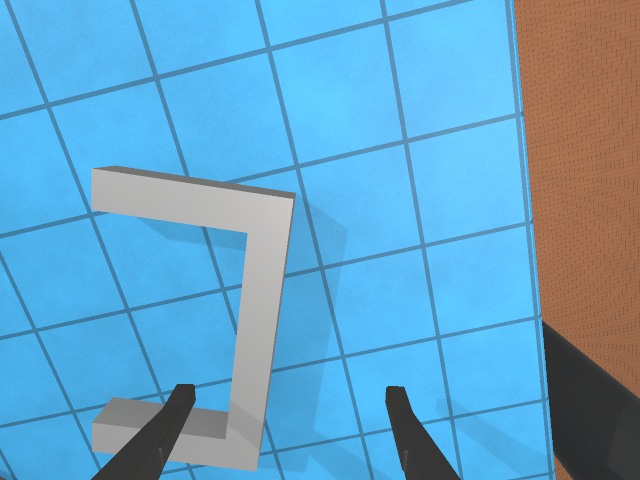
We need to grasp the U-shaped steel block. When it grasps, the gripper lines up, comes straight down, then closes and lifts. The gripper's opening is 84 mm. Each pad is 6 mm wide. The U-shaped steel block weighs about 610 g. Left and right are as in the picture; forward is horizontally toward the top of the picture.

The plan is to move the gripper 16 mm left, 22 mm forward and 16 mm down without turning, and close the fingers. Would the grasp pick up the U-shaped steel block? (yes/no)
yes

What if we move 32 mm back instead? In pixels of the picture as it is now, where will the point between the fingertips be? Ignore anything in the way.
(292, 452)

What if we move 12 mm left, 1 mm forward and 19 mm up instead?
(256, 422)

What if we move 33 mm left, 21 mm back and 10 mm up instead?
(213, 450)
